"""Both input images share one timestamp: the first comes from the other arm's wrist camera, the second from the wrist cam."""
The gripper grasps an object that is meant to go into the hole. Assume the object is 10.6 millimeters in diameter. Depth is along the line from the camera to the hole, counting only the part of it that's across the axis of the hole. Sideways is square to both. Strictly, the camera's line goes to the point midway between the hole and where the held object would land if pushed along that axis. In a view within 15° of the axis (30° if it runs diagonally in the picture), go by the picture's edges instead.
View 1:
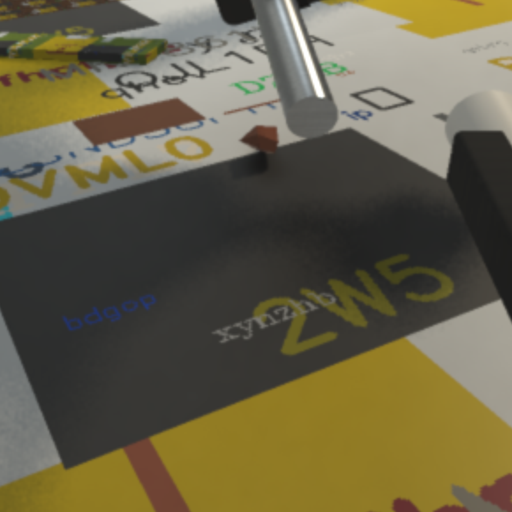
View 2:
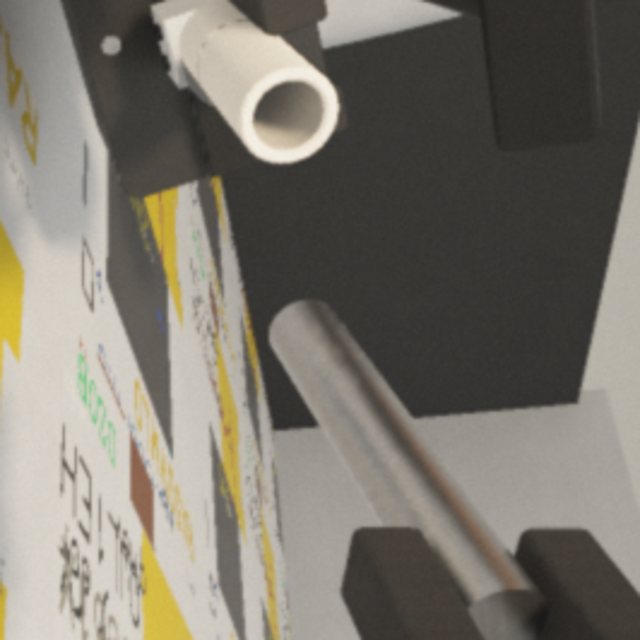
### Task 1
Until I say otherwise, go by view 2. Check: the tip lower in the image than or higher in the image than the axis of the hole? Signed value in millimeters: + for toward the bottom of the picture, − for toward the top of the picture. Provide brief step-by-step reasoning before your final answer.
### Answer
Tip at (302, 329), hole at (289, 117)
Gap along the axis ≈ 11.5 mm
Pushed straight in, it lands at (282, 296)
Its miss has a component of 181.6 px toward the bottom of the picture
Scale that way ≈ 6.01 px/mm
Offset = 181.6 / 6.01 = 30.2 mm
Answer: 30.2

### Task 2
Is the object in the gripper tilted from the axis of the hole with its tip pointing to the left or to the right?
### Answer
Left

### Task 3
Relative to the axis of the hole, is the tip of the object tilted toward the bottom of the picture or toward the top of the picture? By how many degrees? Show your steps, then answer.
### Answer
Tip at (302, 329)
50 mm back along its center line: (447, 545)
If it were straight, that would be at (428, 532)
The difference has a component of 15.1 px toward the bottom of the picture
At about 7.02 px/mm, that's 15.1 / 7.02 = 2.2 mm
Its back end leans asin(2.2 / 50) = 3° that way, so its tip points toward the top of the picture
Answer: Up, 3°
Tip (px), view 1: (312, 117)
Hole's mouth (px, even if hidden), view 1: (484, 122)
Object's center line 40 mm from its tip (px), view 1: (278, 16)
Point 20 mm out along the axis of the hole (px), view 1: (452, 65)
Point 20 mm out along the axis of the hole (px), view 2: (330, 162)
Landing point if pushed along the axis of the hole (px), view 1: (321, 153)

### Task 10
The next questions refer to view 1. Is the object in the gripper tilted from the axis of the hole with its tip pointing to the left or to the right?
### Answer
Right

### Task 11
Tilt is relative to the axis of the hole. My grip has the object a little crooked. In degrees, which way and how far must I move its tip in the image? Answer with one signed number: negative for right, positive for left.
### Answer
2°
